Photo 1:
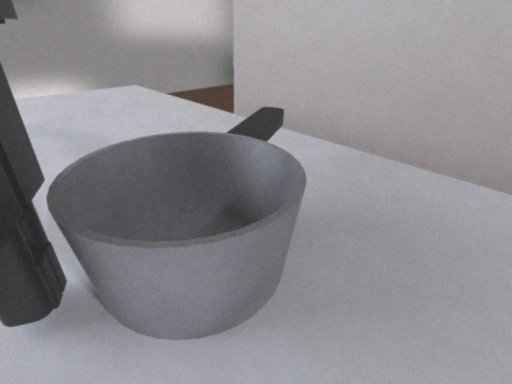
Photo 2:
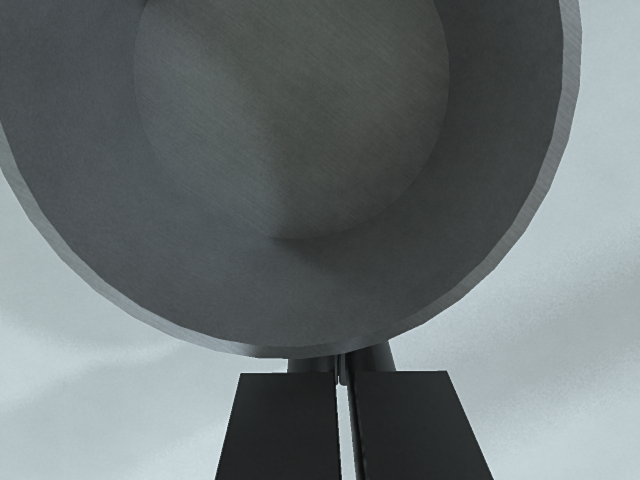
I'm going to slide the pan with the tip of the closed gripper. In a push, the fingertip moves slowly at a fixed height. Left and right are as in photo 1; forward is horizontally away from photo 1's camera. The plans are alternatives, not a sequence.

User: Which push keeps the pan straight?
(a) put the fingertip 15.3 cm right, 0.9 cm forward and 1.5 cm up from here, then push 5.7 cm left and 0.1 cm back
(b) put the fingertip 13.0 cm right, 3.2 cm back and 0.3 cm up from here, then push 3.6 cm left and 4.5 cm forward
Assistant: (b)

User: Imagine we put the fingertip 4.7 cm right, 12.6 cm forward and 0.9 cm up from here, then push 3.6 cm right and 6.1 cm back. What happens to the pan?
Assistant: It slides, and turns clockwise by about 10° (seen from above).

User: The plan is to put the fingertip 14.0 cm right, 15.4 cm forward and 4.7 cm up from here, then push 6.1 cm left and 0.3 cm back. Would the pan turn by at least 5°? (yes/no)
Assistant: yes

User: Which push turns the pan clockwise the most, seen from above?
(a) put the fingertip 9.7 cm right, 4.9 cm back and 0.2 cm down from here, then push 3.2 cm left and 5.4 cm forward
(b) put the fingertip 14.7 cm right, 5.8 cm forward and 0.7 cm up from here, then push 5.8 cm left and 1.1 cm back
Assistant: (a)
